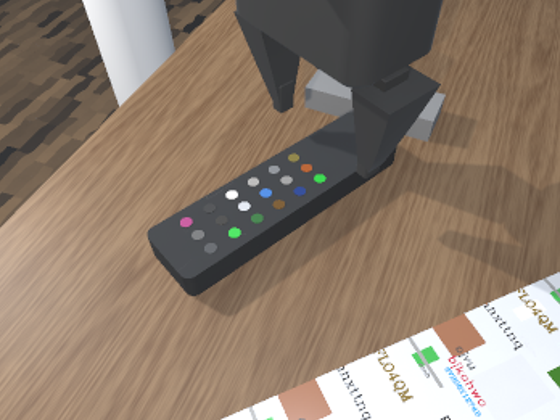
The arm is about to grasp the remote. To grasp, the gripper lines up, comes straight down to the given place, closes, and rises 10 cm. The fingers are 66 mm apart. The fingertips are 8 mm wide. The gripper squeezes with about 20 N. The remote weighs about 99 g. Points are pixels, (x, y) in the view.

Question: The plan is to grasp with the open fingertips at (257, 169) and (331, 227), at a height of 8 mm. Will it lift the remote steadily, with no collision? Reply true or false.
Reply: true
